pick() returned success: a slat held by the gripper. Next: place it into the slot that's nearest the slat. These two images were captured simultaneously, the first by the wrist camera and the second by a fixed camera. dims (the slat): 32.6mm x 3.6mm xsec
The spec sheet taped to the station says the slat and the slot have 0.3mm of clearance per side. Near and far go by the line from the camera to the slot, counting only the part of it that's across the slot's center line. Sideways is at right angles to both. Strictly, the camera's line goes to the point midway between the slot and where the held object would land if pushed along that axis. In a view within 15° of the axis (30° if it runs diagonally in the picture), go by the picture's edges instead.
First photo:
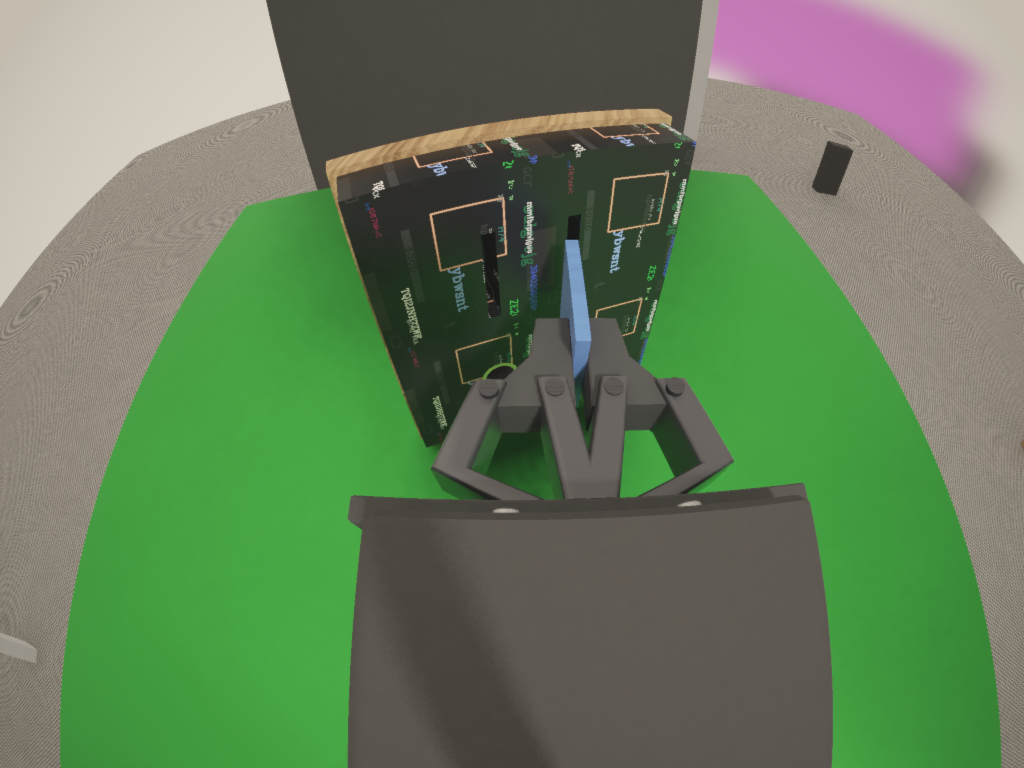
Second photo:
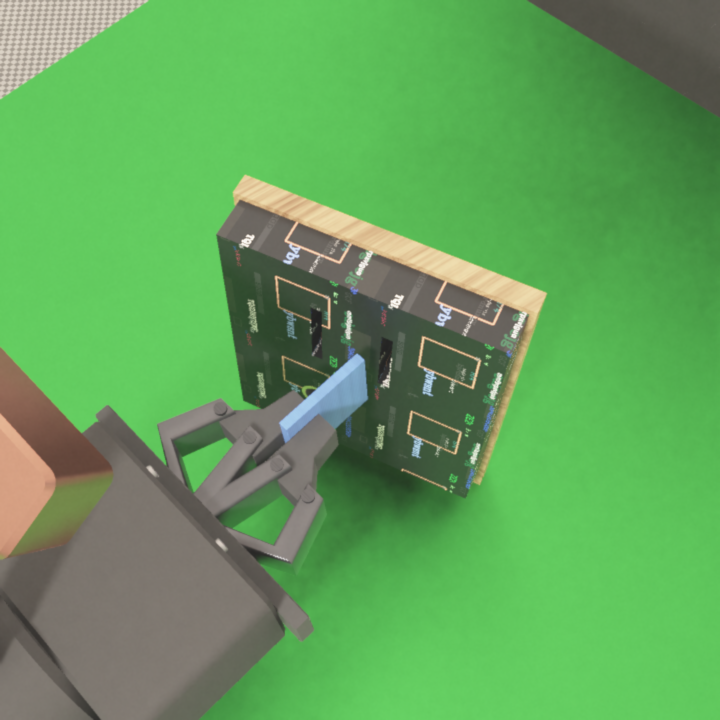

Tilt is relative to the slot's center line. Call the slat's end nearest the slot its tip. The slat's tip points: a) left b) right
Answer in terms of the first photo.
b
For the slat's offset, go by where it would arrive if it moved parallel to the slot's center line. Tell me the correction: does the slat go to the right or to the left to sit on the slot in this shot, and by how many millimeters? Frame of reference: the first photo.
To the right, 4.8 millimeters
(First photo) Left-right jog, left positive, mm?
-4.8 mm
